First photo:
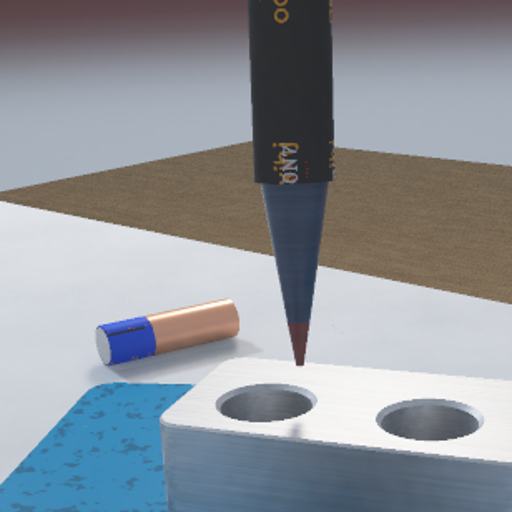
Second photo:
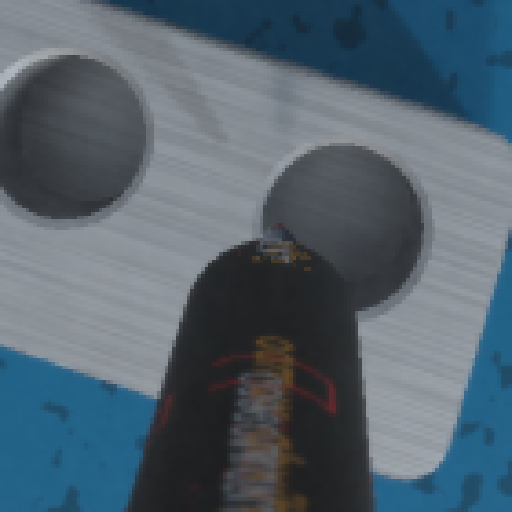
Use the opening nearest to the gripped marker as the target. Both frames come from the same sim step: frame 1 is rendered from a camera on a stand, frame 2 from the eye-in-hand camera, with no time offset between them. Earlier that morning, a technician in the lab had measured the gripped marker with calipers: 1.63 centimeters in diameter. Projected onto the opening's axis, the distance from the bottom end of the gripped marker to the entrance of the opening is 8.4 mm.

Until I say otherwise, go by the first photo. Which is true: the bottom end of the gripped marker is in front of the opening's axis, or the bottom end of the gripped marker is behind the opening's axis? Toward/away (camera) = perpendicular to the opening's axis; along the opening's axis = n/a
In front
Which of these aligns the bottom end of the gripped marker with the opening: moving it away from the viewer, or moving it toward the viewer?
Away
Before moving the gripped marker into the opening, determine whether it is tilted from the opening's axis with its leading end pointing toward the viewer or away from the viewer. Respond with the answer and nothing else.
Toward
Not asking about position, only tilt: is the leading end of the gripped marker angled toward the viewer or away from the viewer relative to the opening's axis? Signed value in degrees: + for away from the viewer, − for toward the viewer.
-7
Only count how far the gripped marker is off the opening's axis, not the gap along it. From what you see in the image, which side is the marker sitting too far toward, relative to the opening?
The right
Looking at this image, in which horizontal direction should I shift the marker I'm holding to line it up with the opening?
To the left.
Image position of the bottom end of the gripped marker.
(299, 365)
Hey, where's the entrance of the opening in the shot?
(266, 401)
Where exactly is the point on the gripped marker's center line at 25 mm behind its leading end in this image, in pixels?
(296, 247)
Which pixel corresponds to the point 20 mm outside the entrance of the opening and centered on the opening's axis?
(261, 313)
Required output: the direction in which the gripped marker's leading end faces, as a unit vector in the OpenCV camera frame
[0.03, 0.97, 0.25]
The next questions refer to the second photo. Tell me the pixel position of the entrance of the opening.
(342, 228)
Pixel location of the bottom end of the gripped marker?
(279, 230)
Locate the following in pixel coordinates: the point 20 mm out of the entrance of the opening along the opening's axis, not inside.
(346, 249)
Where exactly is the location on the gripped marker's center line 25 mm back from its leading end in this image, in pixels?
(273, 289)
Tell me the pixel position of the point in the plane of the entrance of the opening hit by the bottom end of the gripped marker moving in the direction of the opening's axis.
(280, 222)
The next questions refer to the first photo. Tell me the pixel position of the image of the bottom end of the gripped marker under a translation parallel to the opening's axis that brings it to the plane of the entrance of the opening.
(301, 402)
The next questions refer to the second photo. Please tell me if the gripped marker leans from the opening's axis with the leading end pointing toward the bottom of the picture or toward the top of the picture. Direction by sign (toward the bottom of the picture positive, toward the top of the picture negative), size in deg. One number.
-7
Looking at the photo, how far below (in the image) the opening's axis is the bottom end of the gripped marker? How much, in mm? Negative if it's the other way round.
-0.7
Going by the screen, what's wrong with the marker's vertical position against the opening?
It's high
